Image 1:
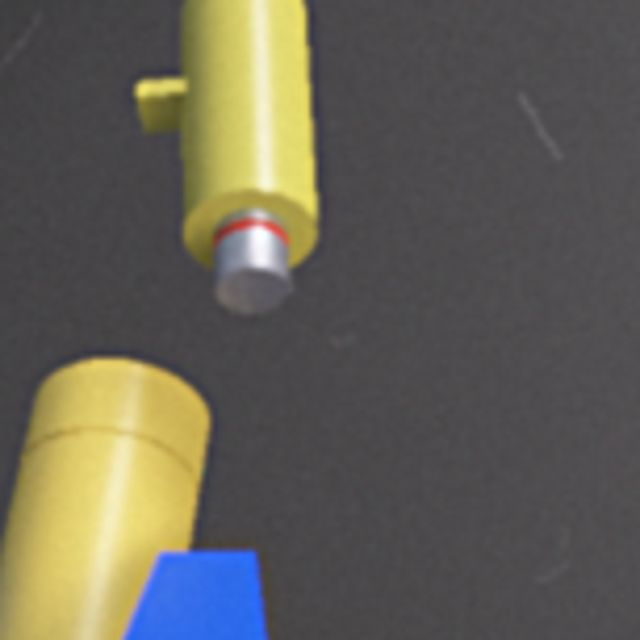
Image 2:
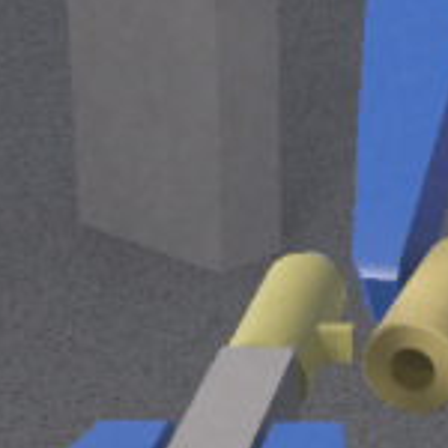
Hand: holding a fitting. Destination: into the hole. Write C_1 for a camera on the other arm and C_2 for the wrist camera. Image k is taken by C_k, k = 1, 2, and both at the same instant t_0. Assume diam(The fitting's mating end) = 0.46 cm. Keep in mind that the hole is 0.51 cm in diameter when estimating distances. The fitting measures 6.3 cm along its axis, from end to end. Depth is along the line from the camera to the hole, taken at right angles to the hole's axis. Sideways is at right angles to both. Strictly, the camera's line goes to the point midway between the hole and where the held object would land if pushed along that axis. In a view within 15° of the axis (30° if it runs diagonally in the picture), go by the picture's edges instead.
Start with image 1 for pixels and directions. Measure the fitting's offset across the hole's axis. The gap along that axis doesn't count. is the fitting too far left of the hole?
no
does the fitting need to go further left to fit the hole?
yes
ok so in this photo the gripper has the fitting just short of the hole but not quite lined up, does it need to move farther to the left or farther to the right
farther to the left
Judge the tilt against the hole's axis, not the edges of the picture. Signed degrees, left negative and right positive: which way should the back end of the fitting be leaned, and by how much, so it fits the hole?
+8°
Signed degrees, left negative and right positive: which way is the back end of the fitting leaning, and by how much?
-8°
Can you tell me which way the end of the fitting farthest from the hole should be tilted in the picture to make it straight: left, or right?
Right
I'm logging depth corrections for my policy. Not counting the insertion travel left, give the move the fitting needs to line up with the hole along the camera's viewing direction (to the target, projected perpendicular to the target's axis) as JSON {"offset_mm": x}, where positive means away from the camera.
{"offset_mm": 13}
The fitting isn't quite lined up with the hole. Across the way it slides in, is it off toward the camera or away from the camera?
toward
